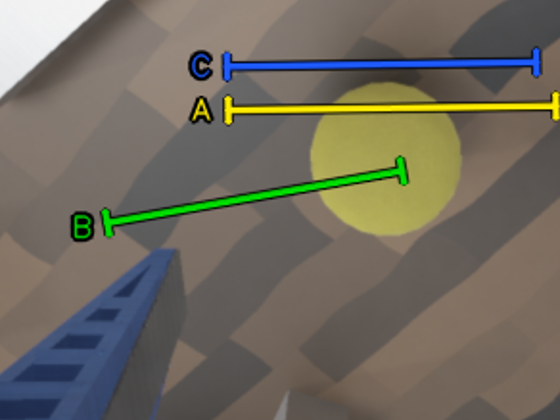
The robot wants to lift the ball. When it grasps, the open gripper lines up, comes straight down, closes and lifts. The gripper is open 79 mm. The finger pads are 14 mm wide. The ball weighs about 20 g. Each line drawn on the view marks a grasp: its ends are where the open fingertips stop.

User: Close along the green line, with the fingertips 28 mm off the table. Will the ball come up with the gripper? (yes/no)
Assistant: no
